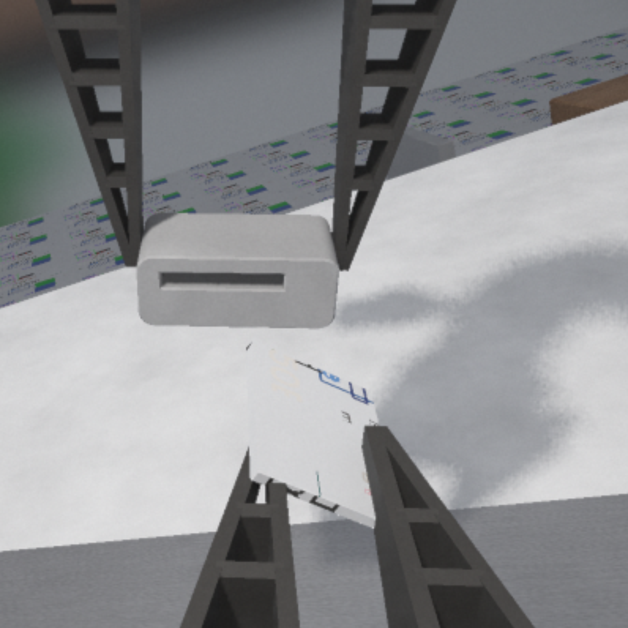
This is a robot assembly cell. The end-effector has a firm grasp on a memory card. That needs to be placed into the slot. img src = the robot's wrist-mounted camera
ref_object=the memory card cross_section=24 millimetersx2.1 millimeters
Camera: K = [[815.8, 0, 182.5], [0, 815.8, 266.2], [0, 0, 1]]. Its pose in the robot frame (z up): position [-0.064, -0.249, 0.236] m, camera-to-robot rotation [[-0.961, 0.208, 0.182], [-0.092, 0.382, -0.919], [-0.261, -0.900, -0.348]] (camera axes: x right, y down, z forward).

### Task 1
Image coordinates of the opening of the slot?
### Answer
[222, 281]
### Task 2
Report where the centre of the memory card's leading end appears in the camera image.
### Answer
[308, 369]
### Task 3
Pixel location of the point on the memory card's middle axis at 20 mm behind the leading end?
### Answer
[320, 447]
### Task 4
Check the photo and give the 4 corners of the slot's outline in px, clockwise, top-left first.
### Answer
[160, 273], [284, 275], [283, 290], [161, 288]
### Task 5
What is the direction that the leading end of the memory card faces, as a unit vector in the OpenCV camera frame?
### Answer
[0.05, -0.50, 0.87]
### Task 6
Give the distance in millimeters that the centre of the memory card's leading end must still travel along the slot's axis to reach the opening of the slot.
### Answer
29.3 mm
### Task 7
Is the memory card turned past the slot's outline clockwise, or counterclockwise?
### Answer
clockwise
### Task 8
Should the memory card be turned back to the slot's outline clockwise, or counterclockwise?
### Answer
counterclockwise
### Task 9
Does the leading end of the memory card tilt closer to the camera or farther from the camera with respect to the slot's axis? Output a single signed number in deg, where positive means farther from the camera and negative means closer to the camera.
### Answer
0.7
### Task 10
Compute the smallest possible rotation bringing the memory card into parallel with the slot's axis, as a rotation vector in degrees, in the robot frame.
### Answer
[-1, 0, -1]
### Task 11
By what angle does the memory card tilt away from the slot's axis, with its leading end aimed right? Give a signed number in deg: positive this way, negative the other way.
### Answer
-0.4
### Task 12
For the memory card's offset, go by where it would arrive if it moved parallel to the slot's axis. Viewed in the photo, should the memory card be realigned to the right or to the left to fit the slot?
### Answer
Left
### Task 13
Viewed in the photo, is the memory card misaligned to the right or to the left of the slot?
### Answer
Right
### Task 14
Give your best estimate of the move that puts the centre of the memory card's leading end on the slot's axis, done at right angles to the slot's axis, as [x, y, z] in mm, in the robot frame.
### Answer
[15.1, 0.6, 3.7]
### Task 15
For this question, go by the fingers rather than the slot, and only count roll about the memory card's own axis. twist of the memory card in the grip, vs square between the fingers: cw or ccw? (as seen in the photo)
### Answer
cw
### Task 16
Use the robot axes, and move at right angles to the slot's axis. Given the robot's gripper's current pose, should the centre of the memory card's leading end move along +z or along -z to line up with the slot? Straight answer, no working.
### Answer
+z
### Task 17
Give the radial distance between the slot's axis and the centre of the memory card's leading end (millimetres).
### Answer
15.6
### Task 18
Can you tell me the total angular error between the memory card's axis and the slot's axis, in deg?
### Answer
0.8
